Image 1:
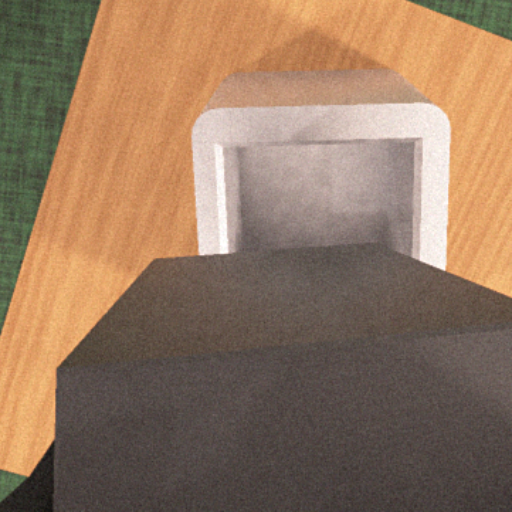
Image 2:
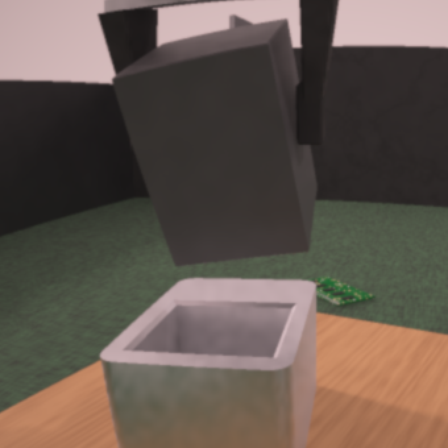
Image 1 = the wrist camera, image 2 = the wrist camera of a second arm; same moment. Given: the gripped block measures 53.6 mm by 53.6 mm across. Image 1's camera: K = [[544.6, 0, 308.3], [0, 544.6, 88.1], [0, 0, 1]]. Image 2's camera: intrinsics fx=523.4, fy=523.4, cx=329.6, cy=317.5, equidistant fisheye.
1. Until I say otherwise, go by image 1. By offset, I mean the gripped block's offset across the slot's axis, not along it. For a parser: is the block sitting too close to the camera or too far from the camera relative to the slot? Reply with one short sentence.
It is too far from the camera.
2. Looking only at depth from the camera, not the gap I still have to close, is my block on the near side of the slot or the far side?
It's on the far side.
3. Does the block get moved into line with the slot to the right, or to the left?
right
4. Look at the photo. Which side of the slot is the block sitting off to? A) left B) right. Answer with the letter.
A
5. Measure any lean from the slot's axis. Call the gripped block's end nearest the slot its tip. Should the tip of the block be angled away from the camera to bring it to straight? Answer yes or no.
no
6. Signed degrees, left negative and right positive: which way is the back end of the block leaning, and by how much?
+8°
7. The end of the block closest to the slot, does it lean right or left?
It leans left.
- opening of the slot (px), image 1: (320, 236)
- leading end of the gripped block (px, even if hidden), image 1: (272, 367)
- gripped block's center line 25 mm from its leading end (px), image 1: (283, 410)
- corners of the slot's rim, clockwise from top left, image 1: (221, 149), (416, 144), (412, 317), (230, 324)
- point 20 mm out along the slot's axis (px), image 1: (324, 271)
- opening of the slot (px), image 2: (217, 324)
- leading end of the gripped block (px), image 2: (251, 224)
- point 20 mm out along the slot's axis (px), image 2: (214, 279)
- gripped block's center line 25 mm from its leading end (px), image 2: (237, 171)
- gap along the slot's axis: 41 mm
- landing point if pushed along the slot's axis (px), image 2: (254, 315)
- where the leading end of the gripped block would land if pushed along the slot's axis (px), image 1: (276, 274)
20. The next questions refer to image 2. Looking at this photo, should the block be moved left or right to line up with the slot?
It should be moved left.
